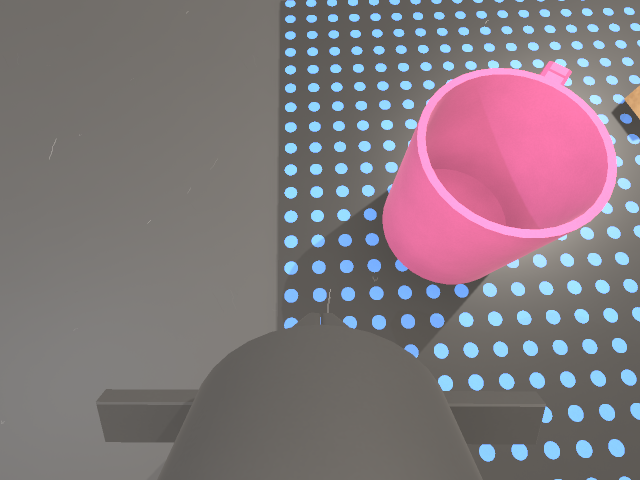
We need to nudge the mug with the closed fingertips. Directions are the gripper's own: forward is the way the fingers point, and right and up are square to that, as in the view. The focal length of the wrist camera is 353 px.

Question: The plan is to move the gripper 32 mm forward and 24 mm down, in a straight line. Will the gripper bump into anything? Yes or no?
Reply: No
